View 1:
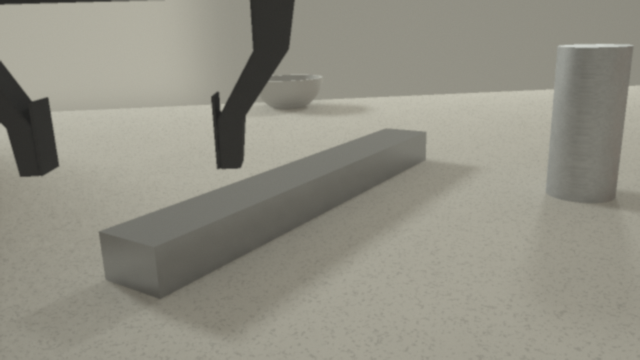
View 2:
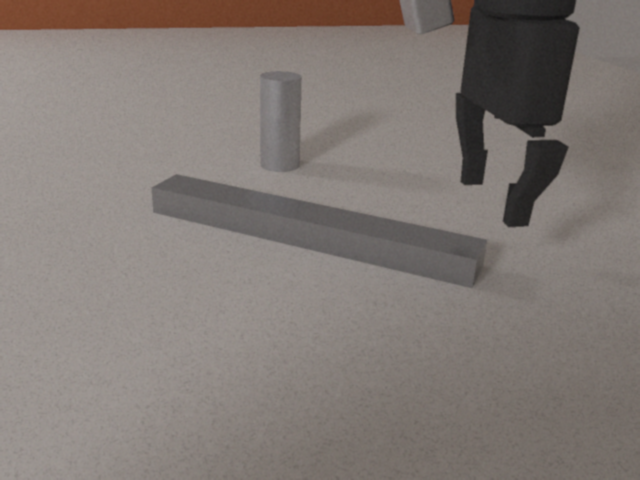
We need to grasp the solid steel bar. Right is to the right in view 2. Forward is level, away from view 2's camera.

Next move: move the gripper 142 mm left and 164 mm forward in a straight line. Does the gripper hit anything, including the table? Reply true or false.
true
